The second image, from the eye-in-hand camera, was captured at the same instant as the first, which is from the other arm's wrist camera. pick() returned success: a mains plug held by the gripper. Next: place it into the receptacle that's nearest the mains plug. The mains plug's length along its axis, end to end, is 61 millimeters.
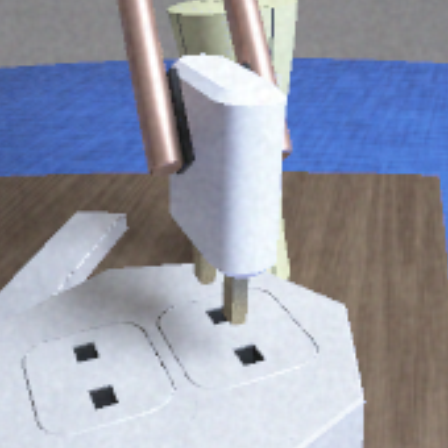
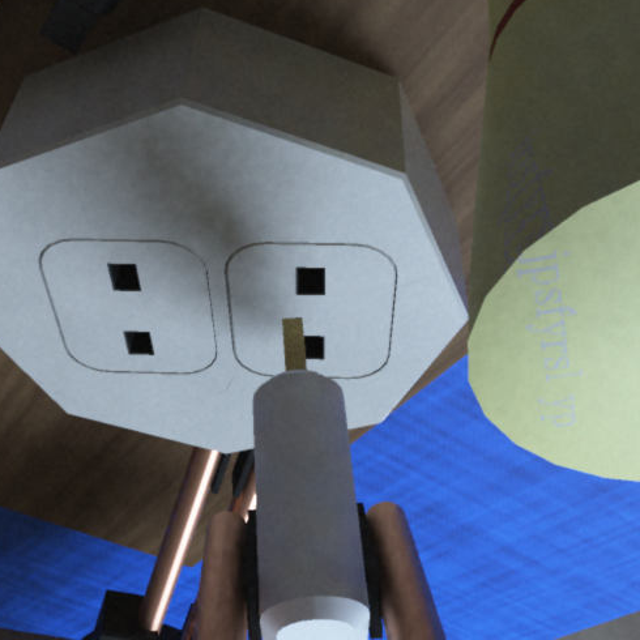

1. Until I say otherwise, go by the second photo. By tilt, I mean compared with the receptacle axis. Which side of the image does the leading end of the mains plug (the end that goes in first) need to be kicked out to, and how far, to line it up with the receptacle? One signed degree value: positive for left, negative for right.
-6°

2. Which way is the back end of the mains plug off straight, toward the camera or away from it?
Away from the camera, by 2°.

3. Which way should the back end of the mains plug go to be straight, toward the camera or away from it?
Toward the camera, by 2°.

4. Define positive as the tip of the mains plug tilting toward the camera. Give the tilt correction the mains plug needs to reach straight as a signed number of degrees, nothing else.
-2

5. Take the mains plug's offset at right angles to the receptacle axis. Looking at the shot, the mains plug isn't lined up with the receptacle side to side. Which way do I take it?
Right
